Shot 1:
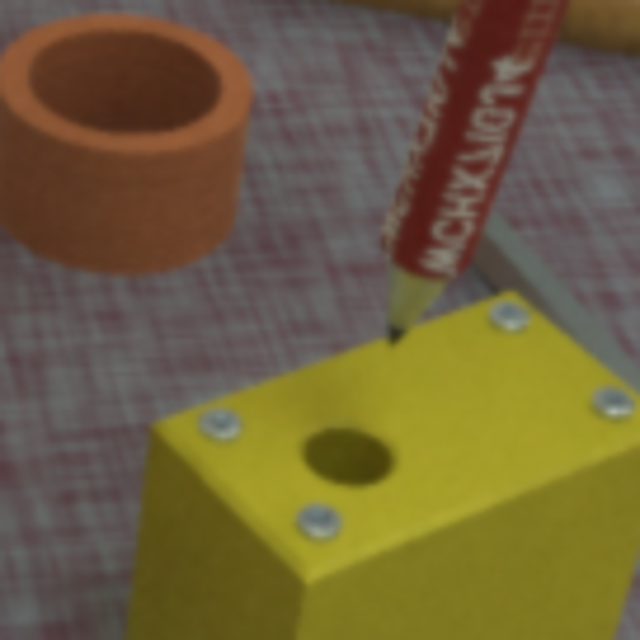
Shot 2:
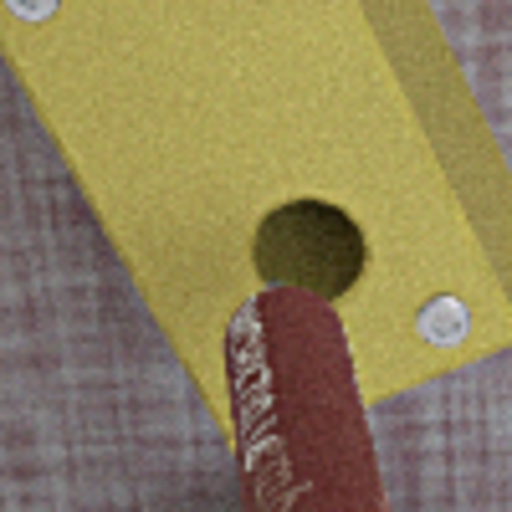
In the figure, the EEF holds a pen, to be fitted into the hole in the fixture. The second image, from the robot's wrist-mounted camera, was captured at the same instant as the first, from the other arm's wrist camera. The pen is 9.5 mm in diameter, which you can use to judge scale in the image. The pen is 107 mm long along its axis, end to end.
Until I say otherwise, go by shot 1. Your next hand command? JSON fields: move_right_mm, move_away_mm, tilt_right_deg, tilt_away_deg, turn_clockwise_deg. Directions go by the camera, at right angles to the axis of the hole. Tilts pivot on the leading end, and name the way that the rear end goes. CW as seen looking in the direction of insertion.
{"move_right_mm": -2.3, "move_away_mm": -3.1, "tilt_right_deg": -6, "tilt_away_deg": 5, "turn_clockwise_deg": 0}
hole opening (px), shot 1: (348, 452)
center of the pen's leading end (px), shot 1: (391, 343)
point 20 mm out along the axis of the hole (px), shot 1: (376, 306)
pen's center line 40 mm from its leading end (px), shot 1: (499, 43)
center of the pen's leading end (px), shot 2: (273, 284)
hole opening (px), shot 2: (308, 256)
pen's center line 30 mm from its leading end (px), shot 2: (300, 427)
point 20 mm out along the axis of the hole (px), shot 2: (297, 355)
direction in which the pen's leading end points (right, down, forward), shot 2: [-0.06, -0.44, 0.90]
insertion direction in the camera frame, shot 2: [0.06, -0.51, 0.86]
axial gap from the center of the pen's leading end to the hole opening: 13 mm
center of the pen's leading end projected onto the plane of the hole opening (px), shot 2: (282, 221)
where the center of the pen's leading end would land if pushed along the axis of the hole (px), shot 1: (373, 438)

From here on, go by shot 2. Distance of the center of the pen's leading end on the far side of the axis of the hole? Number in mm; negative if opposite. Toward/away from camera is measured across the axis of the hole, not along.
-3

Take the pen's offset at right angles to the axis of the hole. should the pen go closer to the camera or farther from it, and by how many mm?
farther from the camera, 3 mm
